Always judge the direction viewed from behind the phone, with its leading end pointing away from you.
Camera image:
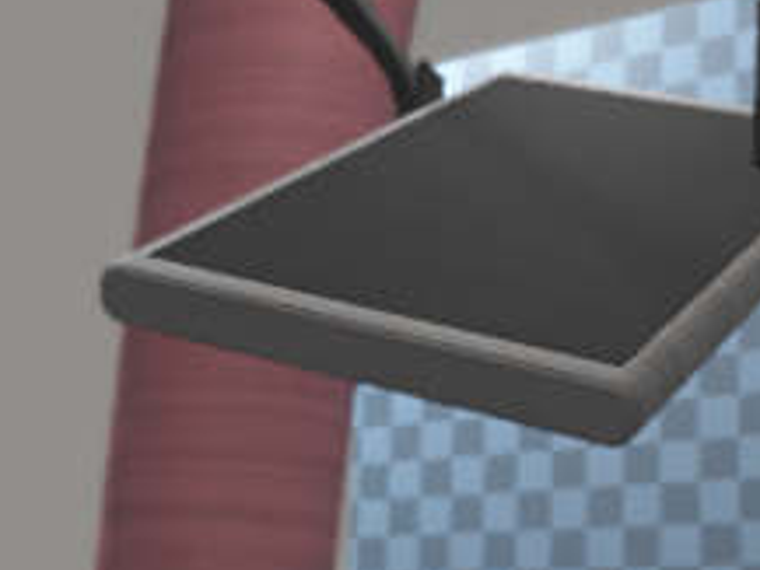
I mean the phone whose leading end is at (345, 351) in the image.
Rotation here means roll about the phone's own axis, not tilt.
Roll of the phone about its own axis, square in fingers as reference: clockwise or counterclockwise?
counterclockwise
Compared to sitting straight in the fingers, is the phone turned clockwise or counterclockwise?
counterclockwise
